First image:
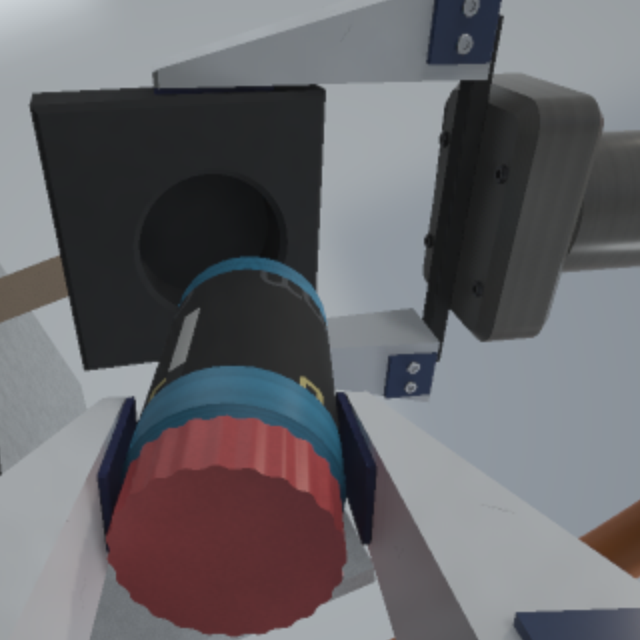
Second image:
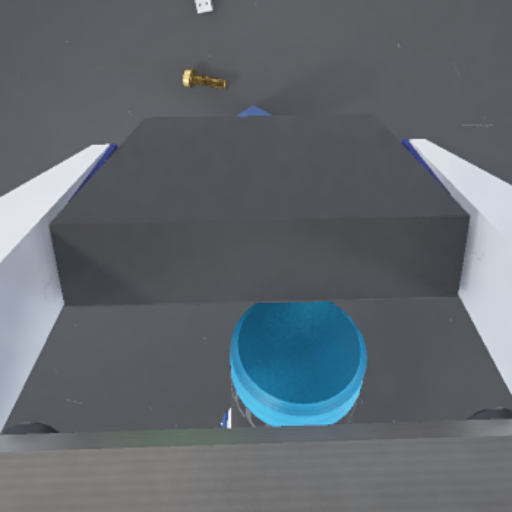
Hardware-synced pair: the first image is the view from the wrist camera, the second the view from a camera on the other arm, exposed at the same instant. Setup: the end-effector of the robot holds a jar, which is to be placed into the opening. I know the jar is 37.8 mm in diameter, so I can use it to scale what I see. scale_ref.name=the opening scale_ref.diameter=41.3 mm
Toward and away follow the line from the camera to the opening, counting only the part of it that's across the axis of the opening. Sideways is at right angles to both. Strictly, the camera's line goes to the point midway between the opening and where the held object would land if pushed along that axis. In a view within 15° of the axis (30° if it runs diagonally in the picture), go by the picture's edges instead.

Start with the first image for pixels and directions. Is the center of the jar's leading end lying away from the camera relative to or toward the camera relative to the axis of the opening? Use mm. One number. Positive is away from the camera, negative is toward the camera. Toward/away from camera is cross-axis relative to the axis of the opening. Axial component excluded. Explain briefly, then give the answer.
The first image: leading end at (251, 326), opening at (212, 249)
The second image: leading end at (299, 342), opening at (269, 227)
Let g be the gap along the axis, d the offset away from the first image's camera, and s the offset to the right in the first image
s ≈ 0.6 mm
In the first image it looks 21.0 mm out along the axis: 0.39 g + 0.92 d = 21.0
In the second image it looks 31.5 mm out along the axis: 0.88 g + 0.16 d + 0.44 s = 31.5
Solving: g = 34.0 mm, d = 8.4 mm
Final answer: 8.4

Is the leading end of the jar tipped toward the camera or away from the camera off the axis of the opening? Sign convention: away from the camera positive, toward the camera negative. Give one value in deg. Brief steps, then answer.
Leading end at (251, 326)
50 mm back along its center line: (238, 442)
If it were straight, that would be at (309, 446)
The difference has a component of 27.8 px toward the camera
At about 3.97 px/mm, that's 27.8 / 3.97 = 7.0 mm
Its tail end leans asin(7.0 / 50) = 8° that way, so its leading end points away from the camera
Final answer: 8

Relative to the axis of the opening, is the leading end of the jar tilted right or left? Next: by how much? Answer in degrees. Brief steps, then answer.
Leading end at (251, 326)
50 mm back along its center line: (238, 442)
If it were straight, that would be at (309, 446)
The difference has a component of 61.2 px left
At about 5.25 px/mm, that's 61.2 / 5.25 = 11.7 mm
Its tail end leans asin(11.7 / 50) = 14° that way, so its leading end points right
Final answer: right, 14°

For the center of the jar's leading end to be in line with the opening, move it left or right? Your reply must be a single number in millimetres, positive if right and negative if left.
-0.6
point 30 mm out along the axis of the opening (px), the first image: (233, 294)
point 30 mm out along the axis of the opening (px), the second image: (270, 323)
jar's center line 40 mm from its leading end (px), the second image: (289, 414)
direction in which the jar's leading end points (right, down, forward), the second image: [0.04, -0.81, -0.58]
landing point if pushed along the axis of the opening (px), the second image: (300, 233)
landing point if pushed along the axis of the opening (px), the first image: (226, 273)

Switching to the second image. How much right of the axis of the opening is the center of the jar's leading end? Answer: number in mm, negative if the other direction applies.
7.8

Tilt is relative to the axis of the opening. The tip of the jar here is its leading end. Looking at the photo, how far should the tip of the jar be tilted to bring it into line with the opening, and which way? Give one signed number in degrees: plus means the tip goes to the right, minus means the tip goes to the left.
-3°

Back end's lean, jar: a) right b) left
b

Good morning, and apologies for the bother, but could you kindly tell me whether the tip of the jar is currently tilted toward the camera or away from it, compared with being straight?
Toward

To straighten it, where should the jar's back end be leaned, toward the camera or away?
It should be leaned toward the camera.
